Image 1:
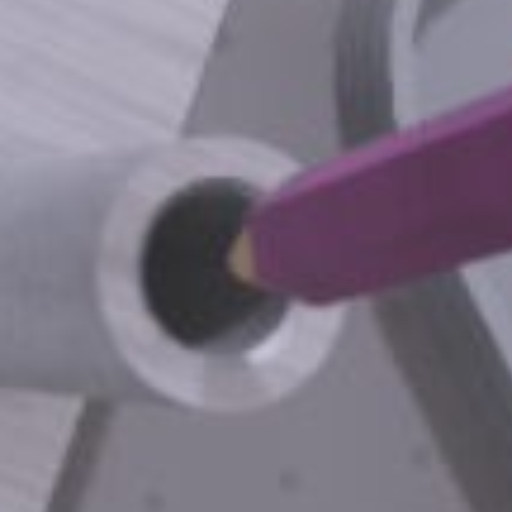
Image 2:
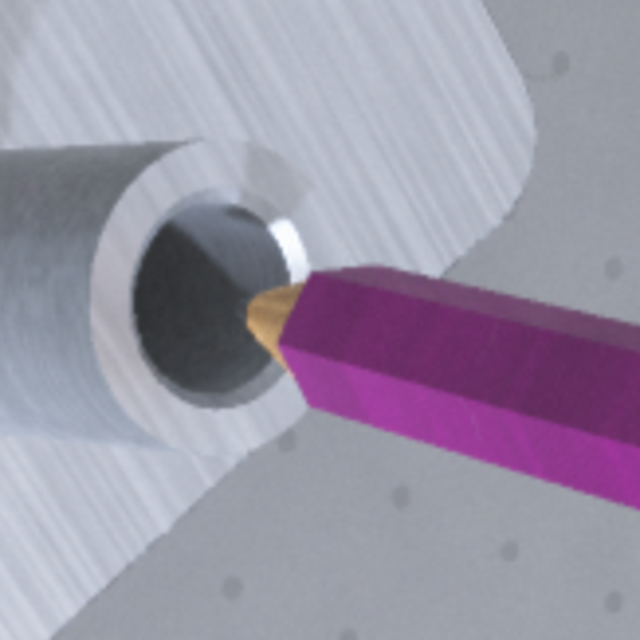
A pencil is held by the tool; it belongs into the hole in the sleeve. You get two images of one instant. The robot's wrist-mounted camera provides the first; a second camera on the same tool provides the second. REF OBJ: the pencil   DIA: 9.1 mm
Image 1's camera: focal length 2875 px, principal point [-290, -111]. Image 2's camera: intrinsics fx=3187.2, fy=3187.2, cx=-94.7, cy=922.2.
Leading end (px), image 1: [231, 267]
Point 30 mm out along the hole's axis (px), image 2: [534, 307]
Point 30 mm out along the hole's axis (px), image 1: [425, 271]
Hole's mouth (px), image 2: [221, 298]
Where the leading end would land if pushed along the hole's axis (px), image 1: [219, 267]
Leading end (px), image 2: [241, 308]

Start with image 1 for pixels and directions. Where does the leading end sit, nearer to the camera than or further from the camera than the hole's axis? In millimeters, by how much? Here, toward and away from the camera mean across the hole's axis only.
0 mm
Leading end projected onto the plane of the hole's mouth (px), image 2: [222, 307]
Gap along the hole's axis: 2 mm
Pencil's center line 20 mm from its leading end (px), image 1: [358, 222]
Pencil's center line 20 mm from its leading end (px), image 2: [420, 356]
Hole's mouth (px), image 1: [224, 272]
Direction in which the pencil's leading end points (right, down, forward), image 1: [-0.24, 0.26, 0.93]

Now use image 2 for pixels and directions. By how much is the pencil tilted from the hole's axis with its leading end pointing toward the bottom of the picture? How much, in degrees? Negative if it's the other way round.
-6.8

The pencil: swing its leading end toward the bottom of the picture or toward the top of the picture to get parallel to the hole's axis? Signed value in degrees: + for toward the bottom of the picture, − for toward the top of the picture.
6.8

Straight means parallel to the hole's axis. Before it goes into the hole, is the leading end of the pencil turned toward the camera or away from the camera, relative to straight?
away
